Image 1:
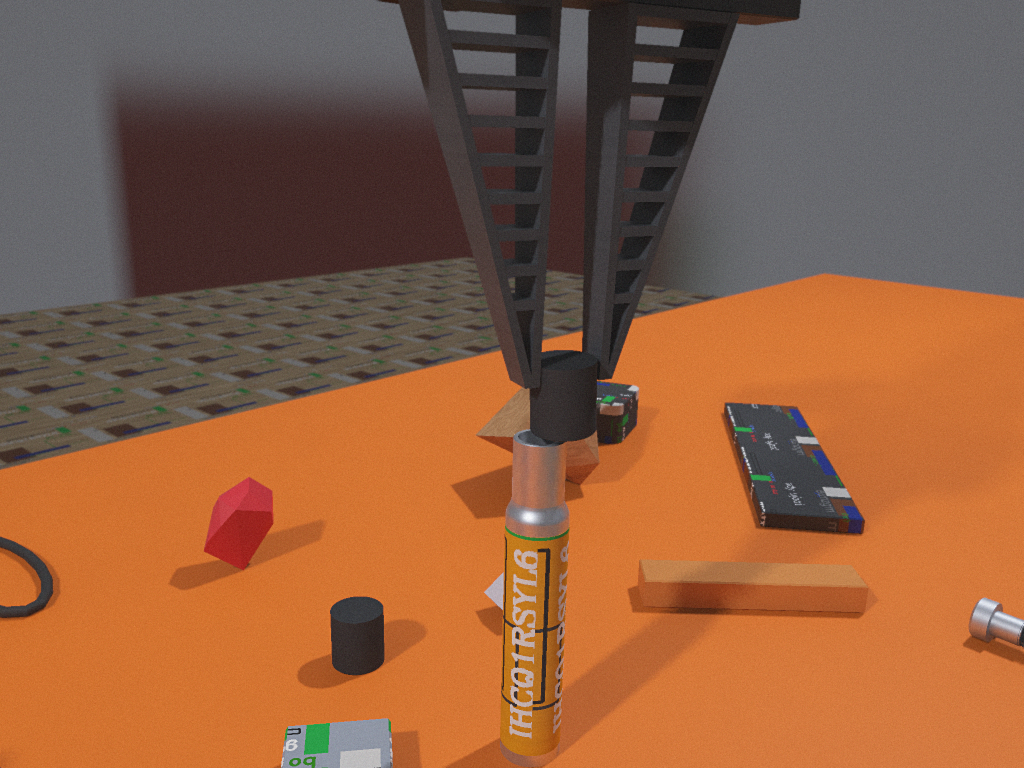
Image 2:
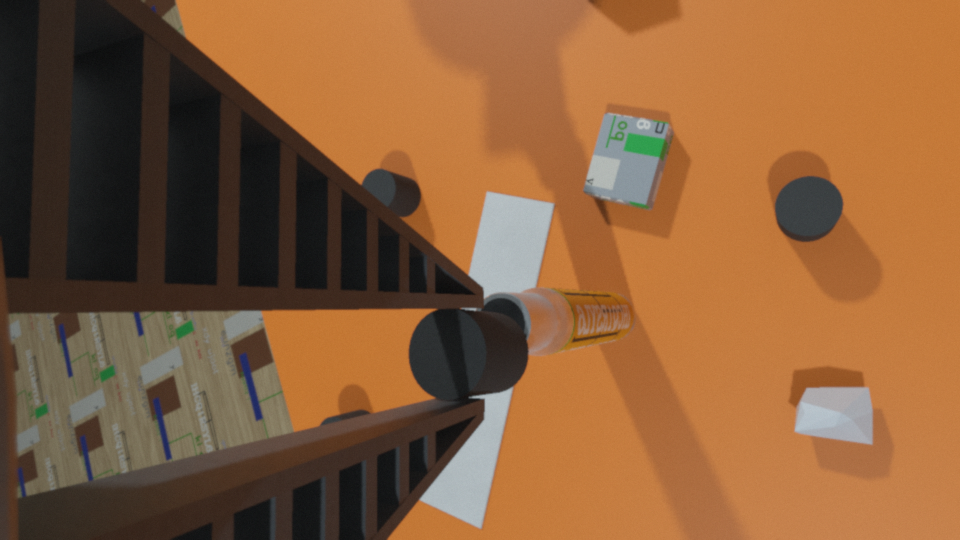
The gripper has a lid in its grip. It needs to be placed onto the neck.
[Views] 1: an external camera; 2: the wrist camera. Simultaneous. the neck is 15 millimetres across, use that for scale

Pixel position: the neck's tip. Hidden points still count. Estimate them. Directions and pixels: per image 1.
[540, 437]
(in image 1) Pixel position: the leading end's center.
[563, 429]
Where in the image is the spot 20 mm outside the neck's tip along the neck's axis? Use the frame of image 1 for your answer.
[542, 367]
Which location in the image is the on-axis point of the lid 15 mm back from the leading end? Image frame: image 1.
[563, 378]
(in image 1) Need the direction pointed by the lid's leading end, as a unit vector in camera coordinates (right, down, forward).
[0.02, 0.94, 0.33]
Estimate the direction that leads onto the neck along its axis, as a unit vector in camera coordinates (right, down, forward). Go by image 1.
[-0.02, 0.96, 0.27]
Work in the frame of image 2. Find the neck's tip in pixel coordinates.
[500, 324]
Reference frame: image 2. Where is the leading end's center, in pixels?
[492, 352]
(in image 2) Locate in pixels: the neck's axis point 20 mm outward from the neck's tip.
[459, 326]
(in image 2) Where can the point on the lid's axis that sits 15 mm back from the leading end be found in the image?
[459, 353]
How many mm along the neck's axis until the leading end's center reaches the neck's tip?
2 mm
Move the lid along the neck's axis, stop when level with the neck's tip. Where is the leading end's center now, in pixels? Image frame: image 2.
[496, 352]
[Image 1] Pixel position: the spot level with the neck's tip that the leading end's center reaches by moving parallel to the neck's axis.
[562, 435]
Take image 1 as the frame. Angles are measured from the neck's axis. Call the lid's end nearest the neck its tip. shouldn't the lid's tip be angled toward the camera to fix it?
yes
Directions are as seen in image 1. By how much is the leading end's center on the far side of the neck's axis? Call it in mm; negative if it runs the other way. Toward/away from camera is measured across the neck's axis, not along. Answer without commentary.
2
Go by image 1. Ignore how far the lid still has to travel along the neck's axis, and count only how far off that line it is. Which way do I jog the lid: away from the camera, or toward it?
toward
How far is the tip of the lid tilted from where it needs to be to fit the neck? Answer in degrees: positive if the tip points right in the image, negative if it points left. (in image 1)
+2.1°
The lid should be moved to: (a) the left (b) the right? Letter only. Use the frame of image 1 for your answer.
a
